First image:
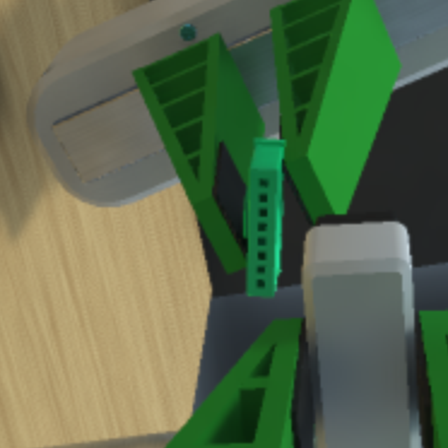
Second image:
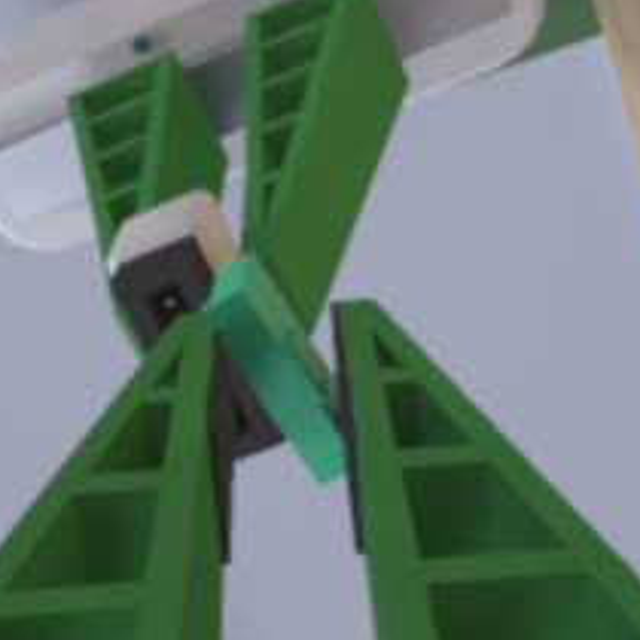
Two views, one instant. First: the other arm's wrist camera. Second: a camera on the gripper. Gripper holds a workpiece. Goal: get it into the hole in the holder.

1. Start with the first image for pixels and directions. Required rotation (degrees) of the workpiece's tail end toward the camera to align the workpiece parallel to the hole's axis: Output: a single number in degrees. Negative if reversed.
0.1
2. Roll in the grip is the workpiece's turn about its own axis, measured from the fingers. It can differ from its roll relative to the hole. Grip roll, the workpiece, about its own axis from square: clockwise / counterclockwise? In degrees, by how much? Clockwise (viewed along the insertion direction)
Counterclockwise, 26.6 degrees
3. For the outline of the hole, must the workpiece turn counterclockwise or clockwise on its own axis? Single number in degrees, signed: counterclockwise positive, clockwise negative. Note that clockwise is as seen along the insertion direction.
-6.9
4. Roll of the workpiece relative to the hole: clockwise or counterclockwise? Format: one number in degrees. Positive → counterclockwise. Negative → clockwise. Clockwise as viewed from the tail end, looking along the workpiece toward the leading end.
6.9
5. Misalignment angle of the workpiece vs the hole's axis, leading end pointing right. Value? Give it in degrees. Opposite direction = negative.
-0.2
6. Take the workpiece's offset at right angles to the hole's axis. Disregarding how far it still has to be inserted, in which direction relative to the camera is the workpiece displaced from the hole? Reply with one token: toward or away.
toward
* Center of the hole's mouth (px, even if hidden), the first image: (362,304)
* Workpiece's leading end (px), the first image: (262,234)
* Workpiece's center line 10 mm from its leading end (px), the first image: (266,214)
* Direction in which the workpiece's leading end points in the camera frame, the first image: [-0.01, 0.38, -0.92]
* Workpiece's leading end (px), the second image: (287,338)
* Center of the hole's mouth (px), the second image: (199,365)
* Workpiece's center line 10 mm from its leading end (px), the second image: (284,373)
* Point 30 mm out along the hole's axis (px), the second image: (176,468)
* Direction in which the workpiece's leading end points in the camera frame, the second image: [0.06, -0.35, 0.93]
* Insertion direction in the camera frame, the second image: [0.06, -0.35, 0.93]
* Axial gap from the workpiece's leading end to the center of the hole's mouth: 18.5 mm
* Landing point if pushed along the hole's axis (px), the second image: (292,284)
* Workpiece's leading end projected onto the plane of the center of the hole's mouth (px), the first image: (254,276)
